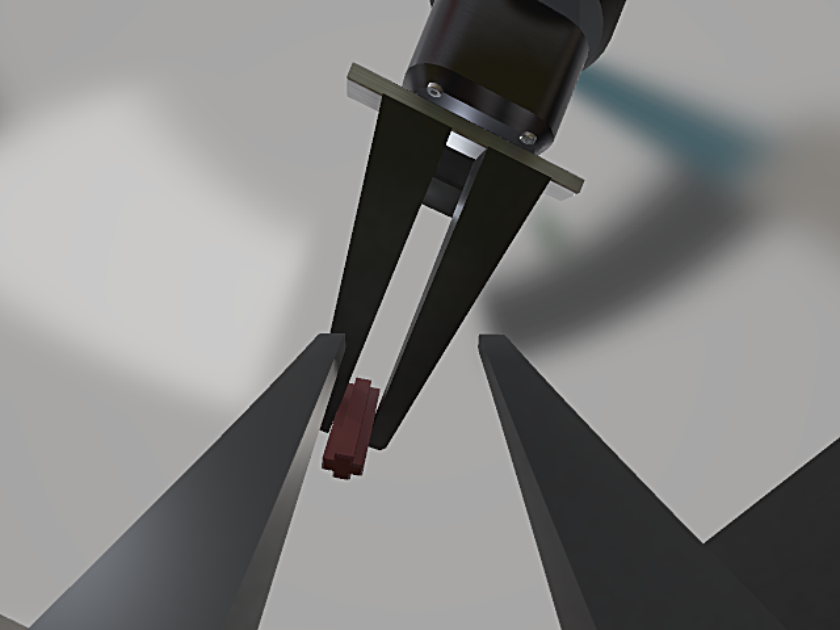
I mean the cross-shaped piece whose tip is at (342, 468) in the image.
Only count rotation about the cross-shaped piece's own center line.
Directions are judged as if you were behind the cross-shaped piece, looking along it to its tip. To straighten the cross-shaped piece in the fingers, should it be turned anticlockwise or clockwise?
Anticlockwise
